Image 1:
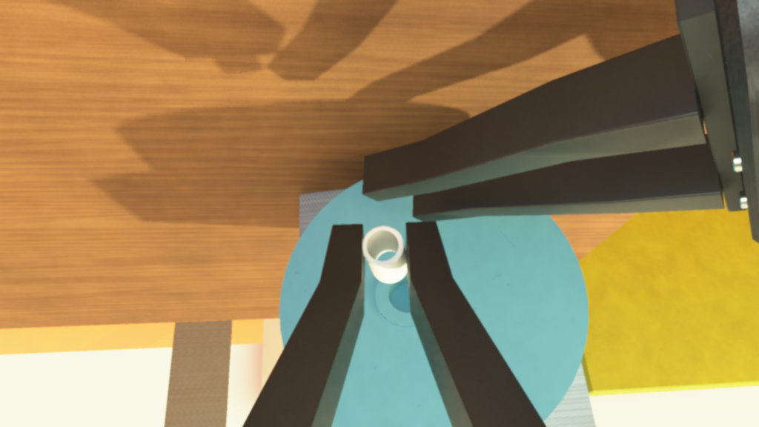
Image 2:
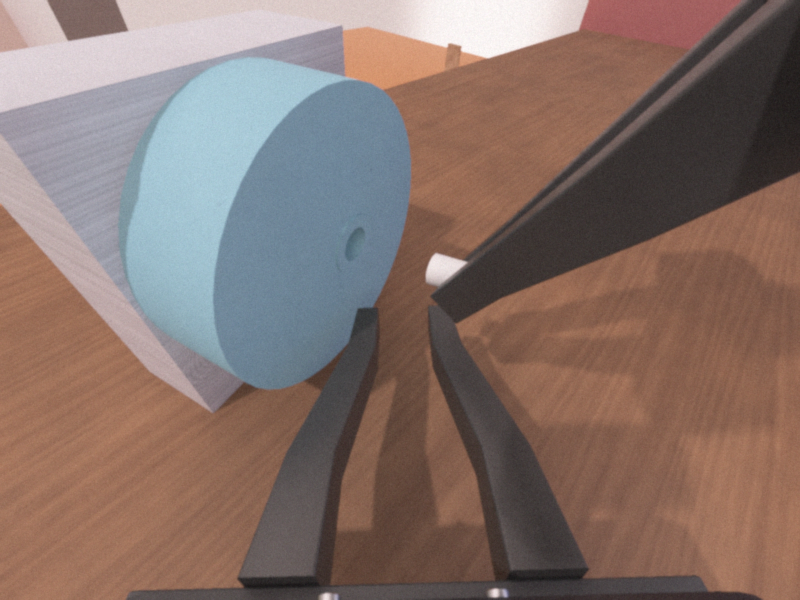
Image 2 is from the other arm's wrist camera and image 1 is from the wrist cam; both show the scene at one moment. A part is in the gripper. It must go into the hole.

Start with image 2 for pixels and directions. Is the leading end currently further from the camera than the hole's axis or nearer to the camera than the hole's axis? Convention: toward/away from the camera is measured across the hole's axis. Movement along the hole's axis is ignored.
Further
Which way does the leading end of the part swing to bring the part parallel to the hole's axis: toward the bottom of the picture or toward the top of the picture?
Up
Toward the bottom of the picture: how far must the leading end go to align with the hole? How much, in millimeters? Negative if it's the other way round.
2
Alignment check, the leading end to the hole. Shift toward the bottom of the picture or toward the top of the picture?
Down
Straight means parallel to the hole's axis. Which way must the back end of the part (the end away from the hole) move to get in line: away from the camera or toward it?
Away from the camera
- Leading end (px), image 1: [389, 264]
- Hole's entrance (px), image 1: [407, 293]
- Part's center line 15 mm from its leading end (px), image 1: [385, 252]
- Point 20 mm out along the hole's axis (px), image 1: [403, 277]
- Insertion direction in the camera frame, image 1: [0.12, 0.43, 0.90]
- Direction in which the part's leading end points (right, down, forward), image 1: [0.11, 0.34, 0.93]
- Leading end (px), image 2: [432, 268]
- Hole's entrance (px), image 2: [355, 244]
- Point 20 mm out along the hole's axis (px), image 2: [396, 260]
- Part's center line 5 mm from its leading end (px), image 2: [443, 272]
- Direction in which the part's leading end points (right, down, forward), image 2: [-0.88, -0.31, 0.36]
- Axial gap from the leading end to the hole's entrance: 35 mm
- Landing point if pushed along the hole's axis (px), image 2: [360, 240]
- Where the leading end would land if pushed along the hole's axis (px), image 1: [398, 294]
